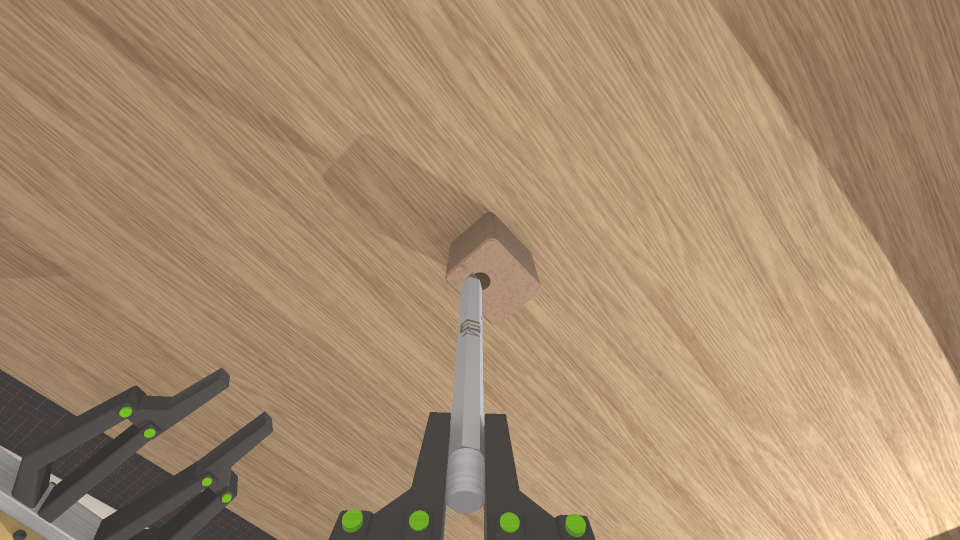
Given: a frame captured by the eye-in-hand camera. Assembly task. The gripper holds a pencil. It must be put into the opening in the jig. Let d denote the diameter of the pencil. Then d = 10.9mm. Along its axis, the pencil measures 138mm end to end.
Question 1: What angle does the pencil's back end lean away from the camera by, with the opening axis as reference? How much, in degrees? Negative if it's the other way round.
0
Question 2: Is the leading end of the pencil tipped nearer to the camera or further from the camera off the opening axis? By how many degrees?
0°
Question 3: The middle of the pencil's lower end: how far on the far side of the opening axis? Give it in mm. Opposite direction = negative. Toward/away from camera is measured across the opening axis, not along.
-6.1
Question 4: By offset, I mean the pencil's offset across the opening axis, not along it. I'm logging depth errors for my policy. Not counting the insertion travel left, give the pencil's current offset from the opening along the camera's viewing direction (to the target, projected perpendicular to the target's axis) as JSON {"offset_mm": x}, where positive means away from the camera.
{"offset_mm": -6.1}
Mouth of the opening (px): (480, 281)
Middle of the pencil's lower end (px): (472, 272)
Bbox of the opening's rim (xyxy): [470, 272, 490, 290]
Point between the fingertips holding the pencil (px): (467, 431)
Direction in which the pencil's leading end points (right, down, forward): [0.00, -0.43, 0.90]
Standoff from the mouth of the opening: 2.0 mm
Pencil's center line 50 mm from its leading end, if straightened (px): (470, 321)
